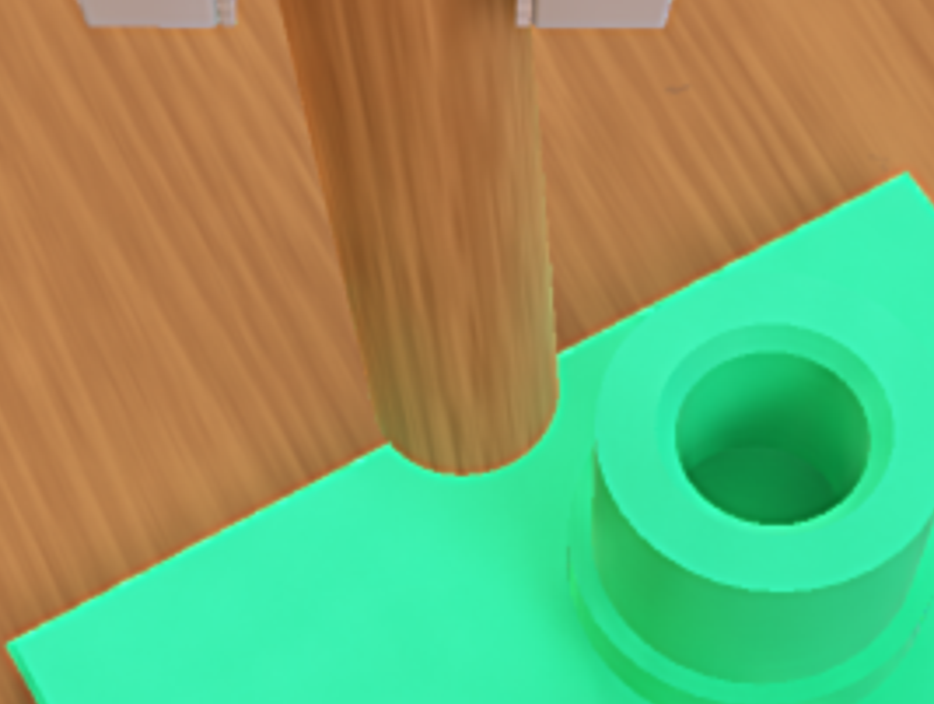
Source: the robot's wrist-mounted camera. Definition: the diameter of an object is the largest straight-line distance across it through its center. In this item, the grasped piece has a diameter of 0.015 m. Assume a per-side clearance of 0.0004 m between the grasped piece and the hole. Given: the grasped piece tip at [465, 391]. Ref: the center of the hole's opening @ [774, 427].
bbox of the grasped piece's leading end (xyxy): [372, 310, 558, 475]
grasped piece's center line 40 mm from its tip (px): [416, 75]
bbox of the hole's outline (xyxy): [676, 341, 873, 515]
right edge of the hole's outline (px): [873, 432]
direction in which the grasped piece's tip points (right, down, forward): [0.06, 0.36, 0.93]
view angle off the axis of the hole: 29 deg
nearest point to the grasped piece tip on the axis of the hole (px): [777, 410]
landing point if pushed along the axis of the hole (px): [466, 408]
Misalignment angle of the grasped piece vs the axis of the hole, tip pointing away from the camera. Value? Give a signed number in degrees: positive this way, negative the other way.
0
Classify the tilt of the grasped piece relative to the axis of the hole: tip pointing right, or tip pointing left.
right
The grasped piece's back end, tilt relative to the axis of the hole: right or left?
left
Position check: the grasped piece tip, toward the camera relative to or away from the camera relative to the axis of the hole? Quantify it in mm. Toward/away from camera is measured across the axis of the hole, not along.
0 mm
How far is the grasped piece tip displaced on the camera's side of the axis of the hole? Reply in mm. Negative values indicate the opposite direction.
0
